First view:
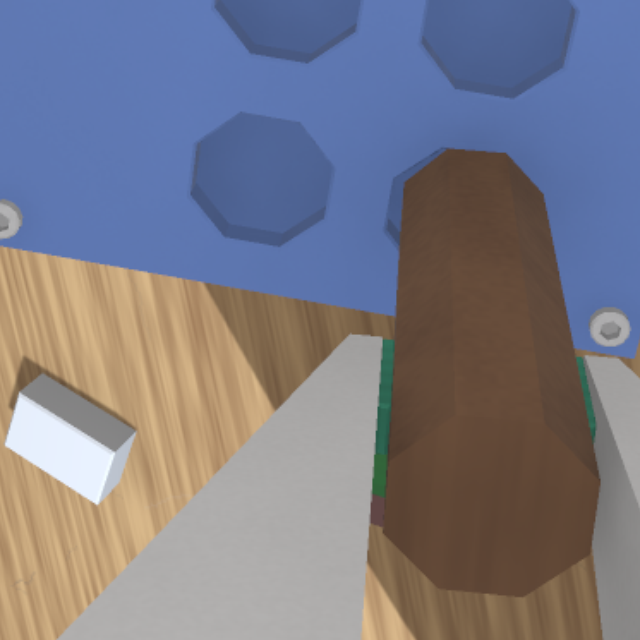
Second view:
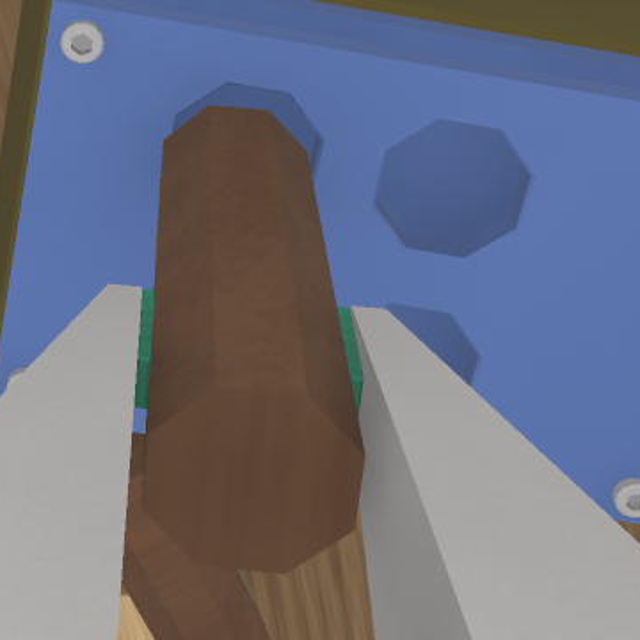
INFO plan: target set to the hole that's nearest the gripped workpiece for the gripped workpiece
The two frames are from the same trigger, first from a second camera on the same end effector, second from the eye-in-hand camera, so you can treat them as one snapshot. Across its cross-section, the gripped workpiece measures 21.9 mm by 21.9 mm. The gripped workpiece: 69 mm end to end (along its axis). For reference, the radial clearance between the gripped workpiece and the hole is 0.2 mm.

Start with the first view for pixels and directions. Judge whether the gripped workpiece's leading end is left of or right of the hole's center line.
Right
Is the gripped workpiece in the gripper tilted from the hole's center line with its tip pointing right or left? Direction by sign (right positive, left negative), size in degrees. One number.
0
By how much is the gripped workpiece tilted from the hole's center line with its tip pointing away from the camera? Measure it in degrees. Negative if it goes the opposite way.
0
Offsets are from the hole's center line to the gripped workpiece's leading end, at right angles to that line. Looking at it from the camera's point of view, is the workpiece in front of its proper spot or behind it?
front
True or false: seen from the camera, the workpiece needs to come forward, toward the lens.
False
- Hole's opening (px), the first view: (459, 217)
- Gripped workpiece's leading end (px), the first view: (471, 214)
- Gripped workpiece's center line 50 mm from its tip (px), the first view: (483, 401)
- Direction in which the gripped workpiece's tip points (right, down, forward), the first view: [0.08, -0.29, 0.95]
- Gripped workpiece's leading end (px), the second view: (232, 172)
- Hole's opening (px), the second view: (244, 155)
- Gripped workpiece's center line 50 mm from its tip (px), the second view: (244, 369)
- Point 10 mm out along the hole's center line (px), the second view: (246, 185)
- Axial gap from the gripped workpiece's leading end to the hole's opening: 2.4 mm
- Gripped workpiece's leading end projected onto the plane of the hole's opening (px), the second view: (232, 165)
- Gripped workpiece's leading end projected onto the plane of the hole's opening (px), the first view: (470, 207)
